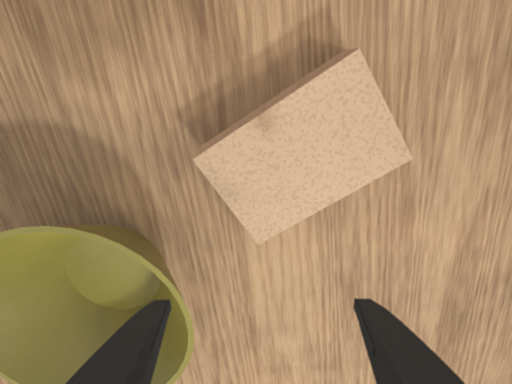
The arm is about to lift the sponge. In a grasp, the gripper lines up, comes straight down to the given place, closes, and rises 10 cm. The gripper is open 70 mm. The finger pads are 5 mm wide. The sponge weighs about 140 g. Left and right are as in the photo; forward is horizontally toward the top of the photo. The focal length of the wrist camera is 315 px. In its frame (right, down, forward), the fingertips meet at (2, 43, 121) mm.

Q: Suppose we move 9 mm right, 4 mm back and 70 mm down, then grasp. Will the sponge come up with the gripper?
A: No

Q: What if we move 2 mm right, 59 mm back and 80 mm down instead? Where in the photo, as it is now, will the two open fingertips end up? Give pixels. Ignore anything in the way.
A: (212, 286) and (313, 285)
